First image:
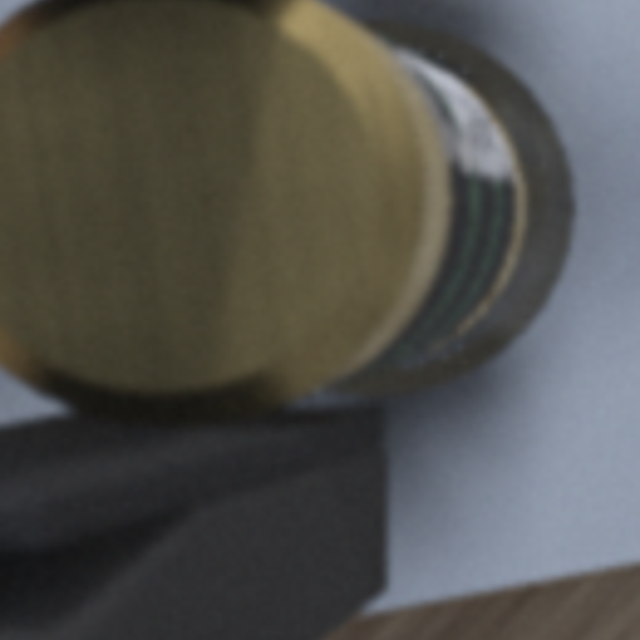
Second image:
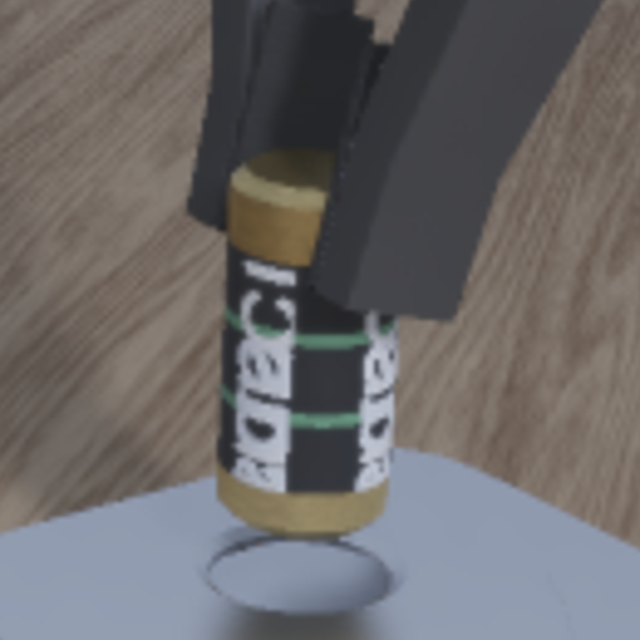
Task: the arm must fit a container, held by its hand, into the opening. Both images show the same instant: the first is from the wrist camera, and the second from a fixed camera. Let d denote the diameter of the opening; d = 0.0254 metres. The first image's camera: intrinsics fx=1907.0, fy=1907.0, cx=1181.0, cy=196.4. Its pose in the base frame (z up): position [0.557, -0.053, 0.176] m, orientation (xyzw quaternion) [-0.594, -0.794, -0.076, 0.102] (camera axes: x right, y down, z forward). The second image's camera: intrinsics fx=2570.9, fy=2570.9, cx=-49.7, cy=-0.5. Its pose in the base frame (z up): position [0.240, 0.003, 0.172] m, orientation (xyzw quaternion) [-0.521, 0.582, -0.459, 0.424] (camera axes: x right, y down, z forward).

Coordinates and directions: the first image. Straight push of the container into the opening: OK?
Yes. It's lined up and straight, so slide it straight in.
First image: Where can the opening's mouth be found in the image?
(378, 207)
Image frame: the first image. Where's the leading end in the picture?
(361, 208)
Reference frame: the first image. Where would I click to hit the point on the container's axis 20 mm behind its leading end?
(300, 203)
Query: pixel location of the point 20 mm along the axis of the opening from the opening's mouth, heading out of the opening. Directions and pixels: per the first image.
(333, 209)
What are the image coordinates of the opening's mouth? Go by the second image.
(299, 565)
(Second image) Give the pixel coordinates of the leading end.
(300, 509)
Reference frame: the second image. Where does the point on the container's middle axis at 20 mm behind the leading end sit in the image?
(307, 373)
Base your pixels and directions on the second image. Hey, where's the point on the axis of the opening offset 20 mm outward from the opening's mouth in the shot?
(301, 430)
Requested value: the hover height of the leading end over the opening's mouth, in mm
8.3
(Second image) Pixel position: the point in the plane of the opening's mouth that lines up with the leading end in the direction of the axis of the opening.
(299, 565)
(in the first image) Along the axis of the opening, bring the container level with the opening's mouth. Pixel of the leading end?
(379, 207)
